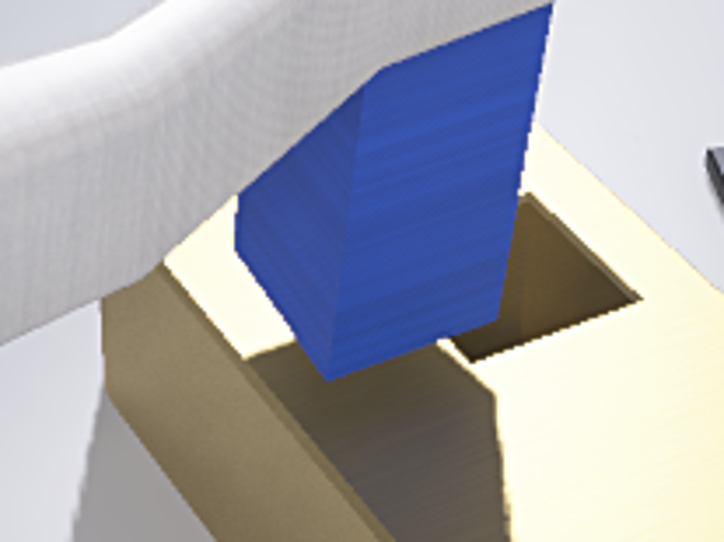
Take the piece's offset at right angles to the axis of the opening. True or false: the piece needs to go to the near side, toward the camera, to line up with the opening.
False
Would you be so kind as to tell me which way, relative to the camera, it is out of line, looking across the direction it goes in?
Toward the camera
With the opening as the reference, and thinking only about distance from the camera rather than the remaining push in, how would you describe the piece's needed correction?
Further from the camera
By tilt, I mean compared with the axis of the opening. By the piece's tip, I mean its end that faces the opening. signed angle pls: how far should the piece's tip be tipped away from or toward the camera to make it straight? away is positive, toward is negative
-7°
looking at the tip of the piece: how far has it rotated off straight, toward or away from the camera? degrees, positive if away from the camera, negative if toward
+7°
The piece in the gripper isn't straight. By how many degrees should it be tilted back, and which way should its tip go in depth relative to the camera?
7°, tip toward the camera
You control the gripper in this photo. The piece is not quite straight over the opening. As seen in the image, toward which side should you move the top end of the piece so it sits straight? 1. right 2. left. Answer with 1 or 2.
2
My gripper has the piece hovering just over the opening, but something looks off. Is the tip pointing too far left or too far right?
Too far left.
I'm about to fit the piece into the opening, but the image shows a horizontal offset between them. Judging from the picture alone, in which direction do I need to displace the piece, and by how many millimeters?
Right, 18 mm.
